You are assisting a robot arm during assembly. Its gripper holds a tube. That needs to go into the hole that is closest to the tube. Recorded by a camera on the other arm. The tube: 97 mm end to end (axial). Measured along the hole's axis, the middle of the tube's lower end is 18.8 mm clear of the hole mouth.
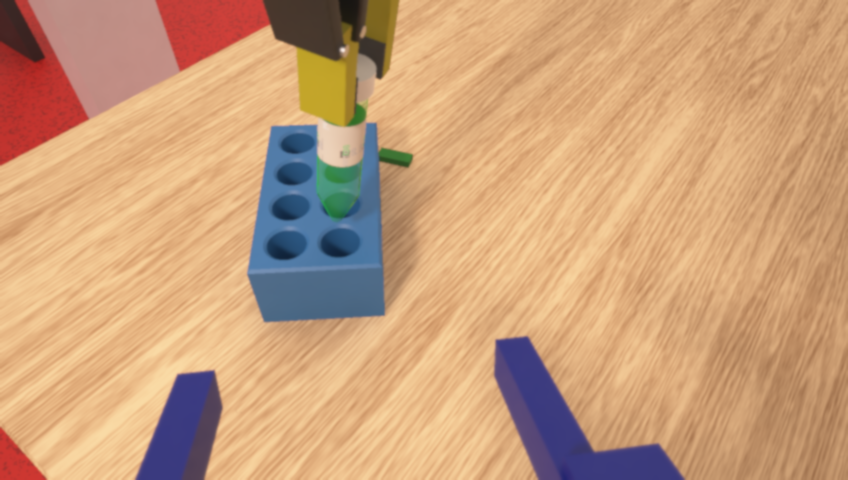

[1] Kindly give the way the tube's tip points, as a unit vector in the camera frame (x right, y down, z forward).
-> [-0.15, 0.68, 0.72]
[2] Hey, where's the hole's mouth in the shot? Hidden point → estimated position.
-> x=340, y=240
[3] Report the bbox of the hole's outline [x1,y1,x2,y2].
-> [320, 226, 359, 255]
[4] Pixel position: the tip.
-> x=336, y=218
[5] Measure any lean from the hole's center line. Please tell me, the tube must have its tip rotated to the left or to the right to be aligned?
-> To the right.
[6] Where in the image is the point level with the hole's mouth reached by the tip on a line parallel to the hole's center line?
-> x=339, y=240
